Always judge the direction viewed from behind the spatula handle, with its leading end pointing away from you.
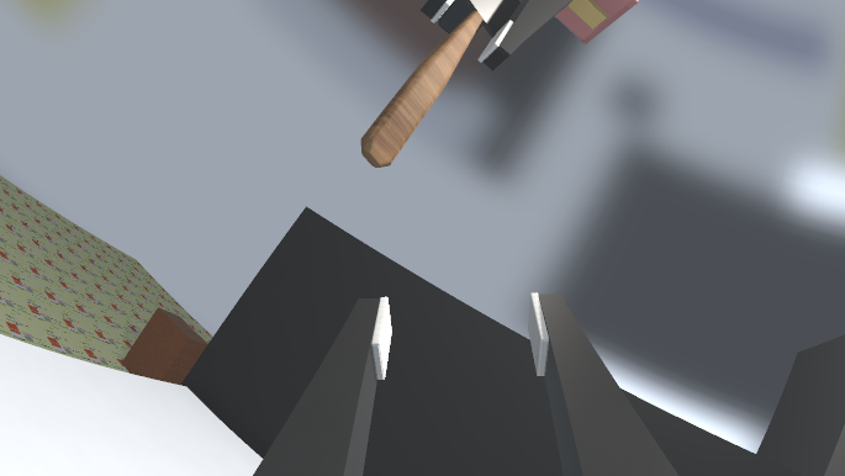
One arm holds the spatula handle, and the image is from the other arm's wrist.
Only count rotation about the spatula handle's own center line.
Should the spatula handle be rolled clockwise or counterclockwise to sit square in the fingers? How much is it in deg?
clockwise, 18 degrees
